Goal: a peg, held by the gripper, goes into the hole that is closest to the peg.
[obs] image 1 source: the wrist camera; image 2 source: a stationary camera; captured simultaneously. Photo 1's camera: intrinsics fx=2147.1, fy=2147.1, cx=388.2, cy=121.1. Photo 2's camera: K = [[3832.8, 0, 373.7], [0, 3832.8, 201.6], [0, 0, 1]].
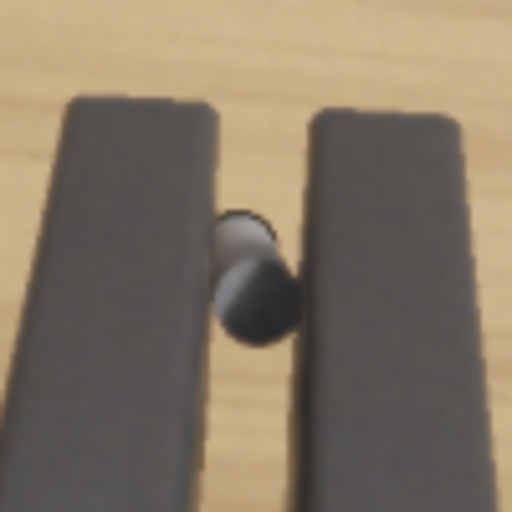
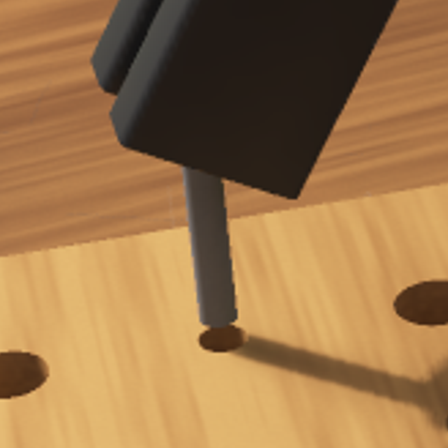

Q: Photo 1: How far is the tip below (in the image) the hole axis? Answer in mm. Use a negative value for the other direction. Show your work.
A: Tip at [239, 250], hole at [238, 250]
Gap along the axis ≈ 2.9 mm
Pushed straight in, it lands at [240, 247]
Its miss has a component of 3.2 px toward the top of the picture
Scale that way ≈ 14.56 px/mm
Offset = 3.2 / 14.56 = 0.2 mm
Final answer: -0.2
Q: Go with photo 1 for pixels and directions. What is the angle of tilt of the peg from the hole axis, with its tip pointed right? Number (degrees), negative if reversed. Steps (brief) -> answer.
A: Tip at [239, 250]
30 mm back along its center line: [254, 291]
If it were straight, that would be at [232, 288]
The difference has a component of 22.0 px right
At about 18.77 px/mm, that's 22.0 / 18.77 = 1.2 mm
Its rear end leans asin(1.2 / 30) = 2° that way, so its tip points left
Final answer: -2
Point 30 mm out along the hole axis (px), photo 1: [231, 288]
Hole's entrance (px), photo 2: [222, 338]
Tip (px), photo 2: [218, 317]
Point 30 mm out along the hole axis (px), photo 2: [198, 116]
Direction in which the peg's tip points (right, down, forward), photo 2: [0.08, 0.87, 0.49]
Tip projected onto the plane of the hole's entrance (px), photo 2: [220, 338]
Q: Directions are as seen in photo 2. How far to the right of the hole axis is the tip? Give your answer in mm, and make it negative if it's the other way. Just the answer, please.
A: -0.2
